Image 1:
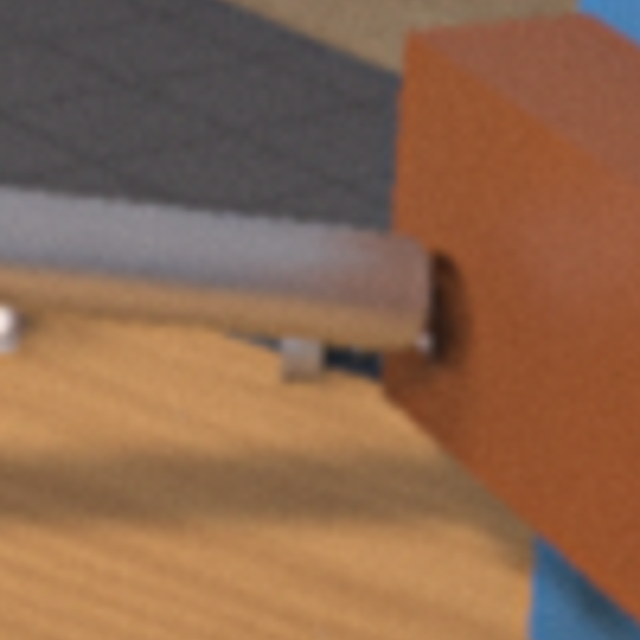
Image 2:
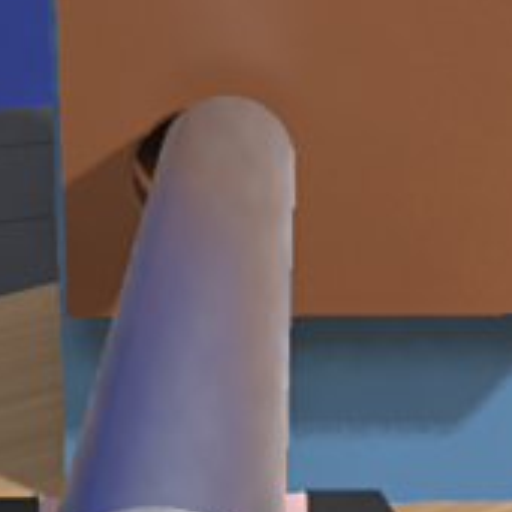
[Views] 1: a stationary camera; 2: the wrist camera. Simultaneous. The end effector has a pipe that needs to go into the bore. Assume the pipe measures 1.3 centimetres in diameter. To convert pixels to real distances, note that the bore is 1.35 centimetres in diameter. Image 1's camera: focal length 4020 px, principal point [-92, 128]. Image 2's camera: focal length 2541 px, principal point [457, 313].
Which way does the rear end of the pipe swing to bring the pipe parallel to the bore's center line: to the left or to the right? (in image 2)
Right

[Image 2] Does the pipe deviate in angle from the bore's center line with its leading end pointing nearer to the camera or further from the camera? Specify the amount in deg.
Further, 12 deg

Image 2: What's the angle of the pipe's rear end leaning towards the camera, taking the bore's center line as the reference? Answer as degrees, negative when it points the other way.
12

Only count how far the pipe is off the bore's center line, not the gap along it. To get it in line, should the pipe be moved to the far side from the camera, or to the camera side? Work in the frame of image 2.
To the far side from the camera, 4 mm.

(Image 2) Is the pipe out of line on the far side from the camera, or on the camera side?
On the camera side, 4 mm.
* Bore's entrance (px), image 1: [442, 314]
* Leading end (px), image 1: [402, 292]
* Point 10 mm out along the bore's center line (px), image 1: [362, 324]
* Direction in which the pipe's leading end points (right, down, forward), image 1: [0.93, 0.11, 0.35]
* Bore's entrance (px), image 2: [199, 176]
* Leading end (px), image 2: [227, 161]
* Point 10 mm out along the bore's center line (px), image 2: [199, 216]
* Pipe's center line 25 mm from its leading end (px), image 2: [219, 216]
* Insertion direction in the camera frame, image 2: [-0.09, -0.44, 0.89]
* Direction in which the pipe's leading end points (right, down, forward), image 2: [-0.06, -0.25, 0.97]
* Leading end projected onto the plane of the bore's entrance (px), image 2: [226, 135]
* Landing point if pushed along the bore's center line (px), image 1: [456, 286]

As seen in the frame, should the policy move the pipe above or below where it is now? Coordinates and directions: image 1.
Below

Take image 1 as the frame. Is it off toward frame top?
Yes
